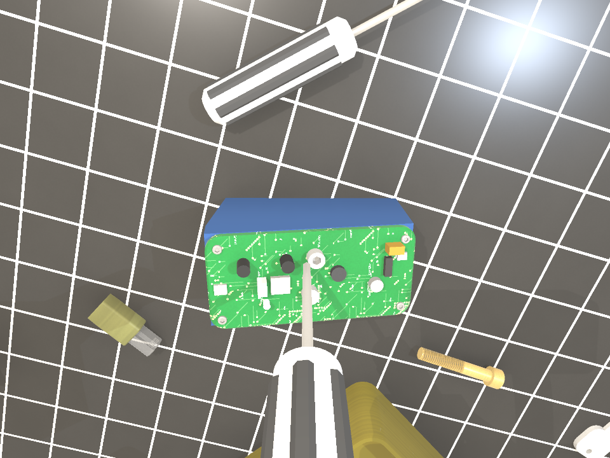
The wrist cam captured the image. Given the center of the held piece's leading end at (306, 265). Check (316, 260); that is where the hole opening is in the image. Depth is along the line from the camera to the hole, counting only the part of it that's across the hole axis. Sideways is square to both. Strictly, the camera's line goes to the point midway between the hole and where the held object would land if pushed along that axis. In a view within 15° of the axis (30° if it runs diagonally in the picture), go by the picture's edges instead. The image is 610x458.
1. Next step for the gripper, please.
Swing the held piece's back end 9 degrees right, pivoting on its tip. Move the held piece 5 mm right. Then push it straight in.

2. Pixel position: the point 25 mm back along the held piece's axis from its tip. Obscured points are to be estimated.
(307, 294)

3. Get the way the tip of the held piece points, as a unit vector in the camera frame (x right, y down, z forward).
[-0.01, -0.37, 0.93]

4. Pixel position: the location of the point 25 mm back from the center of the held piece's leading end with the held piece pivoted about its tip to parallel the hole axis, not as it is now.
(316, 291)

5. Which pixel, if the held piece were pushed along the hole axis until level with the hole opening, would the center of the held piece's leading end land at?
(306, 265)
